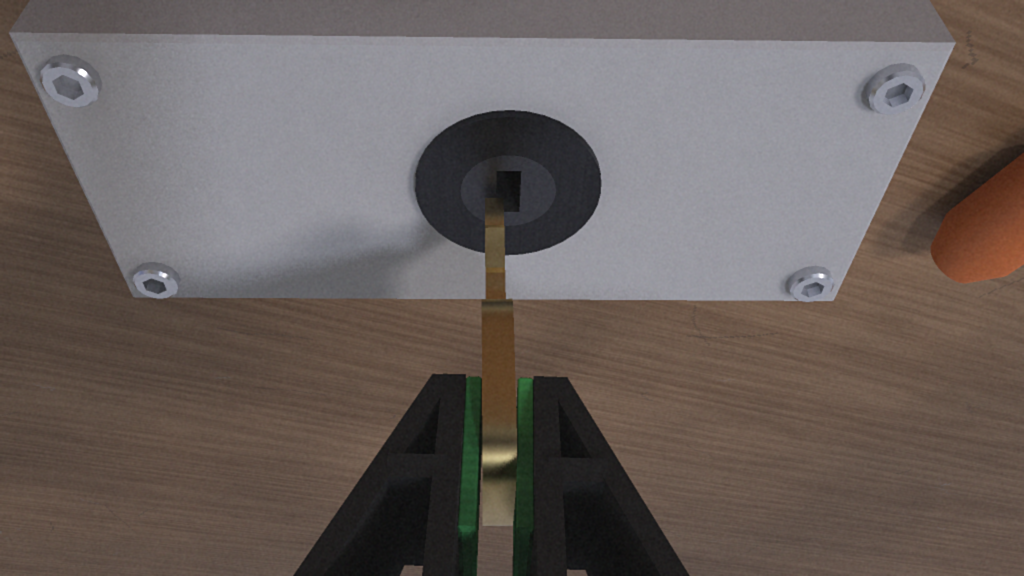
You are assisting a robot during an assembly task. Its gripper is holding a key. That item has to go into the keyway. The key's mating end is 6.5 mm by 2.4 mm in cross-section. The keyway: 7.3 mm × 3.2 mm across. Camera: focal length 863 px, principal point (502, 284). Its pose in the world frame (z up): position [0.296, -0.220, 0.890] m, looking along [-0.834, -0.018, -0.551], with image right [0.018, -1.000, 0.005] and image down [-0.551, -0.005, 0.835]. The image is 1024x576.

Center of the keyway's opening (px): (508, 191)
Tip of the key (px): (494, 202)
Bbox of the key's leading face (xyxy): [484, 198, 503, 207]
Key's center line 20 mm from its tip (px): (496, 337)
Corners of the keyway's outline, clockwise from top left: (496, 170), (521, 170), (519, 211), (495, 211)
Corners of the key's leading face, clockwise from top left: (484, 198), (503, 198), (503, 207), (484, 207)
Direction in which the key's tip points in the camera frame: [-0.02, -0.85, 0.52]
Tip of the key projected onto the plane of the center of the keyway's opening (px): (494, 196)
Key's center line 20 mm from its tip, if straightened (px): (494, 321)
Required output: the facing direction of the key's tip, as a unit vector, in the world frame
[0.04, 0.01, -1.00]
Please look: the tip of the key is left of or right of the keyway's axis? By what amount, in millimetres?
Left, 2 mm
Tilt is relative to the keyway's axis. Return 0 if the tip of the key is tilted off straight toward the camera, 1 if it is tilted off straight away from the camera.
0
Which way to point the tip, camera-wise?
Away from the camera.
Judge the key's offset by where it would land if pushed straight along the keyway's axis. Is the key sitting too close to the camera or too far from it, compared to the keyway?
Too far
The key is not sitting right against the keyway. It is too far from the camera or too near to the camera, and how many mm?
Too far from the camera, by 1 mm.
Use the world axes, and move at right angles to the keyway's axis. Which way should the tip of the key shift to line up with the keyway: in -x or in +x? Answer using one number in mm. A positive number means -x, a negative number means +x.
-1
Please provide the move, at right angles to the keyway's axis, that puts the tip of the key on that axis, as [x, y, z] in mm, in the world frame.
[0.8, -1.9, -0.1]
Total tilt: 10°
